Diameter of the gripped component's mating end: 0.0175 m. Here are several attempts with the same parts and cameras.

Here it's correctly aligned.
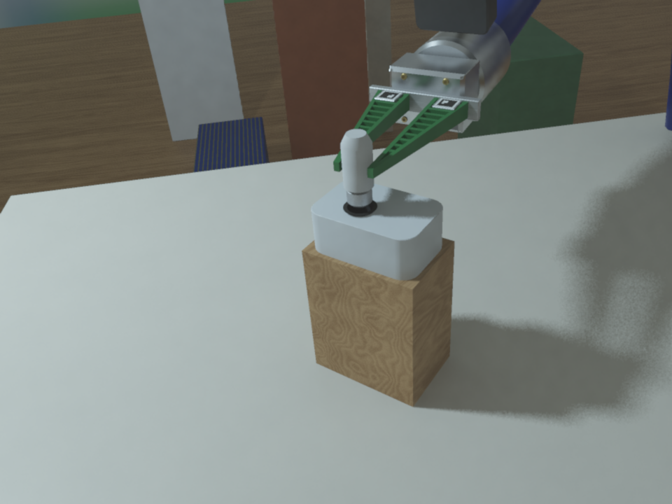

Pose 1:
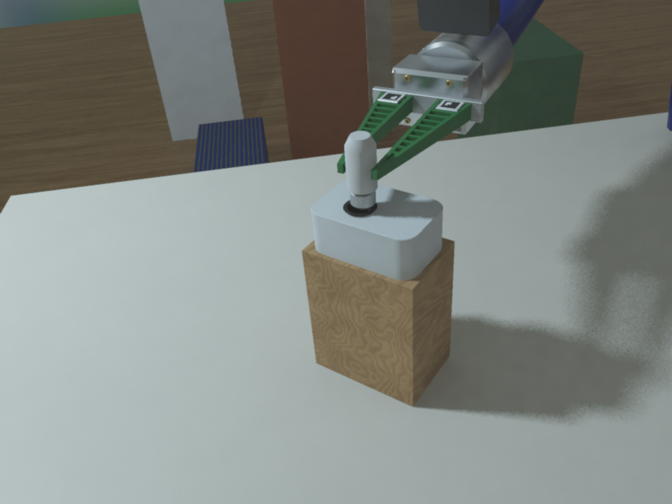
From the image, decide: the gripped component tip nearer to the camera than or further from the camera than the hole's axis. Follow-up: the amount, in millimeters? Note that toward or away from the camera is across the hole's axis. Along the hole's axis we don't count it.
1 mm nearer

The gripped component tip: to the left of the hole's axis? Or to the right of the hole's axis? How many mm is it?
2 mm right

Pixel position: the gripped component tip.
(363, 204)

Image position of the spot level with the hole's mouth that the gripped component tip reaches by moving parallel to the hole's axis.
(363, 207)

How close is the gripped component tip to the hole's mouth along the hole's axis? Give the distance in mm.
2 mm

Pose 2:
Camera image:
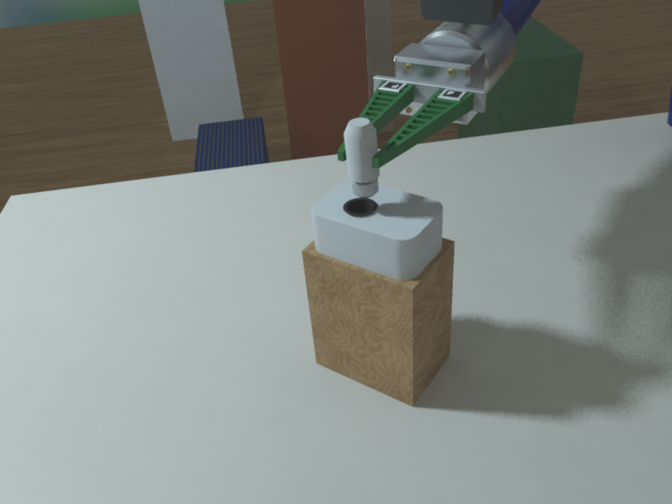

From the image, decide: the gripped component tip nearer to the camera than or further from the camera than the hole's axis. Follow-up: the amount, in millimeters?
2 mm nearer

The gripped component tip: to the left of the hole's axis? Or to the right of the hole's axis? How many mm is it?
5 mm right

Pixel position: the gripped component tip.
(366, 193)

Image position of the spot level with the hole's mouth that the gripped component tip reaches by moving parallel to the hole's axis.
(366, 207)

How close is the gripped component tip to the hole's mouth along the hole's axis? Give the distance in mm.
11 mm

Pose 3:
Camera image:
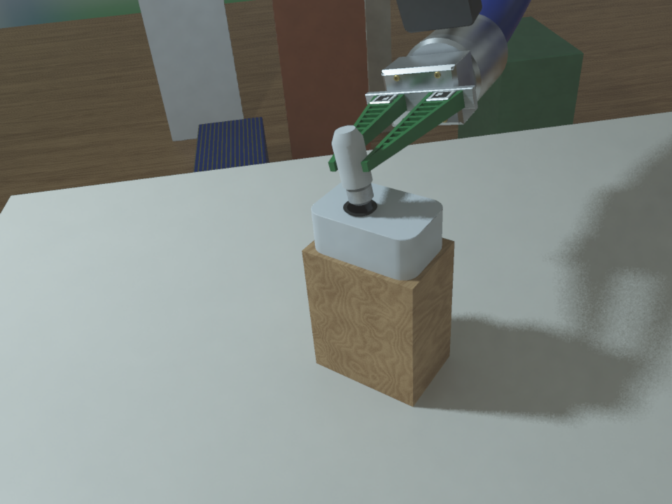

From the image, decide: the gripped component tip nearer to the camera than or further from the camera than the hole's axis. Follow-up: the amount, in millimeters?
3 mm nearer

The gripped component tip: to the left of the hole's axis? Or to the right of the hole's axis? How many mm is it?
1 mm right

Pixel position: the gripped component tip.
(362, 201)

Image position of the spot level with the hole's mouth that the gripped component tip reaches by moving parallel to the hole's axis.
(362, 209)

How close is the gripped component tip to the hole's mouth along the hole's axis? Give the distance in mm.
6 mm

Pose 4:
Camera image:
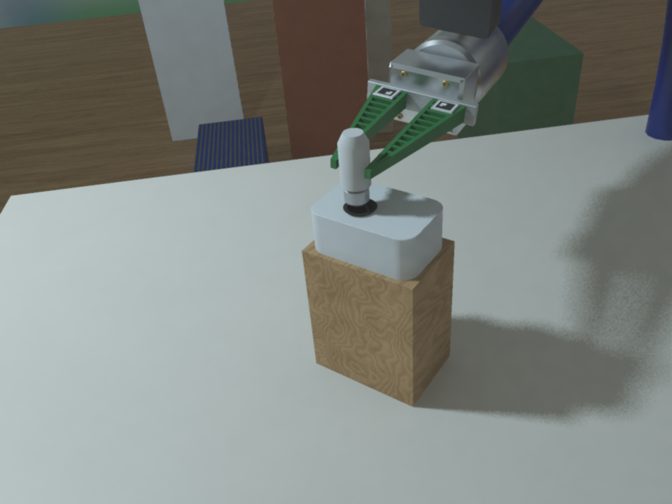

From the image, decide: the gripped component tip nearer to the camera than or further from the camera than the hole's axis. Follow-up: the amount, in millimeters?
1 mm further

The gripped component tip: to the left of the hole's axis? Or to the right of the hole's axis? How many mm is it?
2 mm left

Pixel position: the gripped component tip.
(357, 201)

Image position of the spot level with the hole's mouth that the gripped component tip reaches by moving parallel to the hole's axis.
(357, 205)

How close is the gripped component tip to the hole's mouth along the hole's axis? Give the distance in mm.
3 mm

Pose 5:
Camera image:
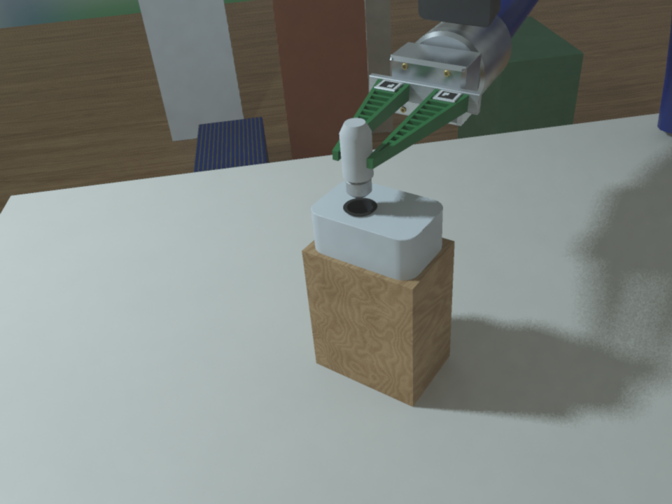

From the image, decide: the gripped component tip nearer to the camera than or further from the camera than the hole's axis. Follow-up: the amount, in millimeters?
0 mm

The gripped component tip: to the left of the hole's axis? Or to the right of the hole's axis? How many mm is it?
0 mm

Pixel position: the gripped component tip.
(359, 193)

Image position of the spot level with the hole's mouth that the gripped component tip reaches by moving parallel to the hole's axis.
(360, 206)

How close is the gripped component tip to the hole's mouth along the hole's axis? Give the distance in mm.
10 mm
